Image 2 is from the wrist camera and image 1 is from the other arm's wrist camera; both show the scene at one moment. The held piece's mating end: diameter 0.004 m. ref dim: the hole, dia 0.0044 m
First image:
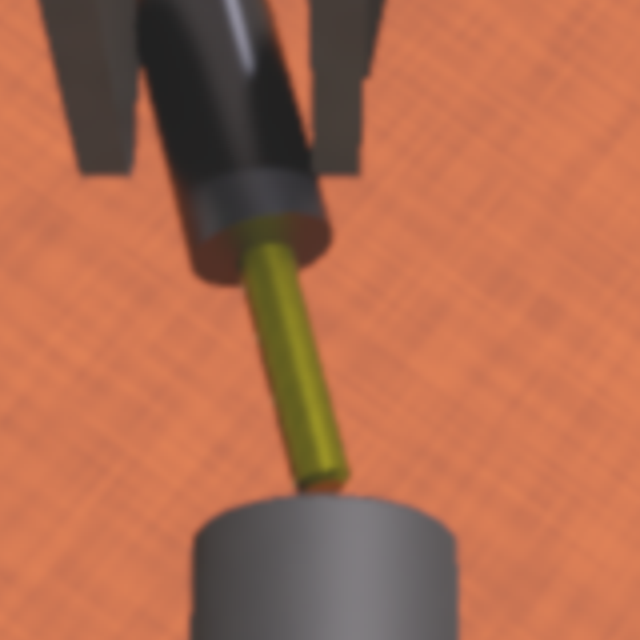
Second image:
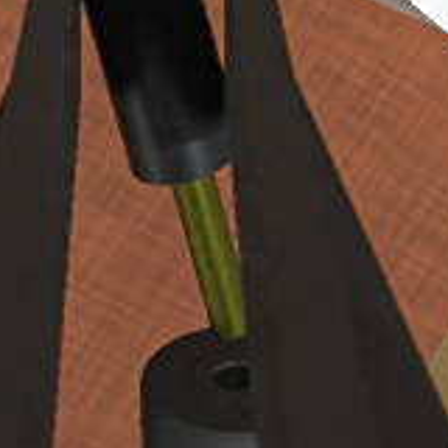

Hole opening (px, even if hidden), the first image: [324, 540]
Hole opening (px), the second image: [235, 376]
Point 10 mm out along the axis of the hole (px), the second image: [236, 277]
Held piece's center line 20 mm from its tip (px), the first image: [255, 226]
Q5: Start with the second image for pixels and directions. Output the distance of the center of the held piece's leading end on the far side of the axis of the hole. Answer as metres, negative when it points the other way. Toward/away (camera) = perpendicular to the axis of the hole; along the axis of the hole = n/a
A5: 0.001
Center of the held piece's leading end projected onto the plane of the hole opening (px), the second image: [234, 369]
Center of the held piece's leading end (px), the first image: [324, 489]
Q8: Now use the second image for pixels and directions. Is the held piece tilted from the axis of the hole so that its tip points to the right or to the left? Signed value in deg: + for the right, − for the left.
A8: 14
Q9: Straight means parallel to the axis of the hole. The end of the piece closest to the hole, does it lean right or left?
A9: It leans right.
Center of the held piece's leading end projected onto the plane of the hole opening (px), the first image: [324, 546]
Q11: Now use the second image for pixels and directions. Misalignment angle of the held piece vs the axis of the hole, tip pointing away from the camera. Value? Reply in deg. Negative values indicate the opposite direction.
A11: 1
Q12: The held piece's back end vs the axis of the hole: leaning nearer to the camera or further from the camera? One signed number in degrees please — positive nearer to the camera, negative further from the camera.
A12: 1
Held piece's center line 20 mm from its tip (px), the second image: [180, 134]
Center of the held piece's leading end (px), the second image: [234, 330]
